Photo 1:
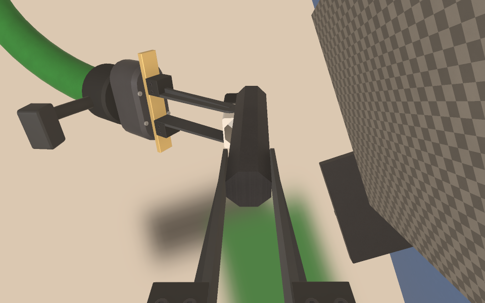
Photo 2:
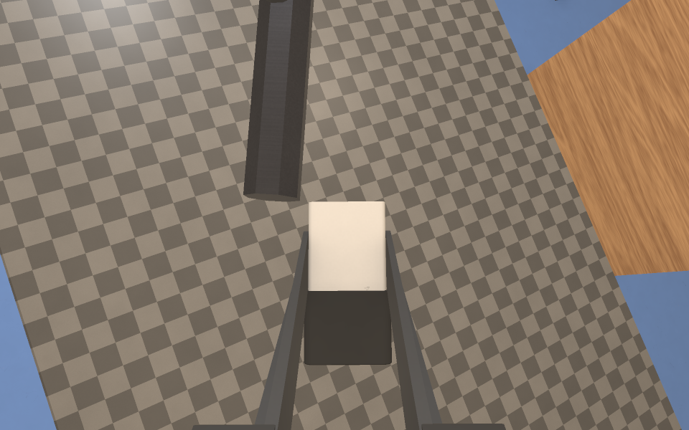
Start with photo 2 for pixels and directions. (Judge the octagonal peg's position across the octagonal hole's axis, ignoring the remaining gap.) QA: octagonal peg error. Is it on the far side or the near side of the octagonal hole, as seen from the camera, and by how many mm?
Far side, 13.8 mm
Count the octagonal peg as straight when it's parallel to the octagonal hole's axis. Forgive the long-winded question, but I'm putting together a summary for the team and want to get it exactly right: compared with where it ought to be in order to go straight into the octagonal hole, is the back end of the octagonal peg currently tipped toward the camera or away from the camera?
Toward
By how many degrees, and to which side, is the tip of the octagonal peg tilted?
4° to the left
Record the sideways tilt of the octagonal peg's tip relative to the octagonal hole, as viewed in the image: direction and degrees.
Left, 4°
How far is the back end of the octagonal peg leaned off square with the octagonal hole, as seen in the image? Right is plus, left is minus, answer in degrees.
4°
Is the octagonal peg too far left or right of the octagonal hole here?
left
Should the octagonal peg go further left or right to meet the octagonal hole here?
right
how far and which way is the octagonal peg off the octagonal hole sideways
31.8 mm left
